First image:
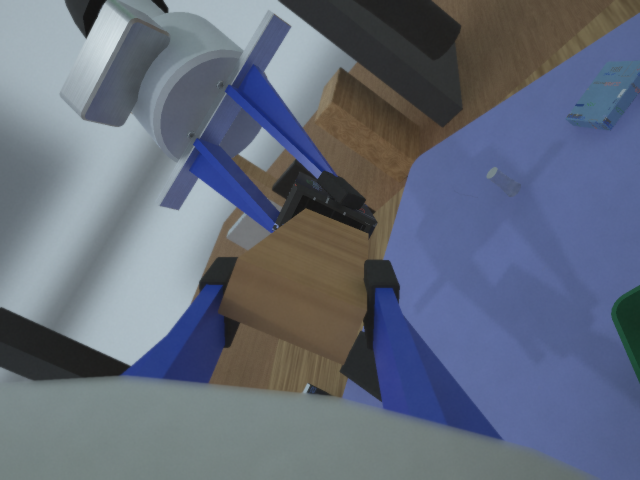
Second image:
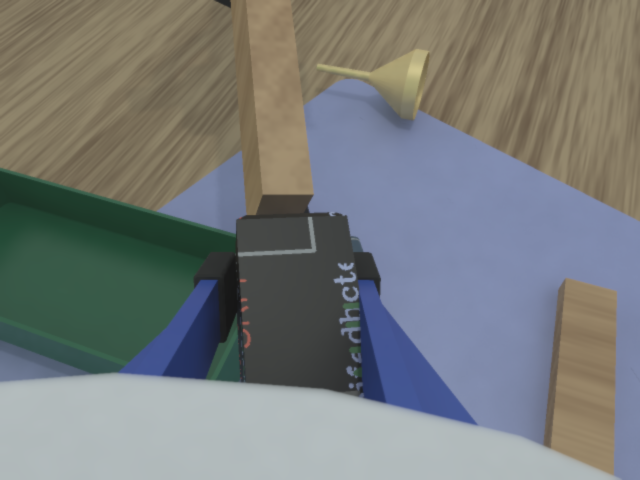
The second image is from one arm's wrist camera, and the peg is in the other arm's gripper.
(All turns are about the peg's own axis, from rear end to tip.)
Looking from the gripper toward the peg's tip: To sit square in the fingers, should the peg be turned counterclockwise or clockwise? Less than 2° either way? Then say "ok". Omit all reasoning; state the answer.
counterclockwise
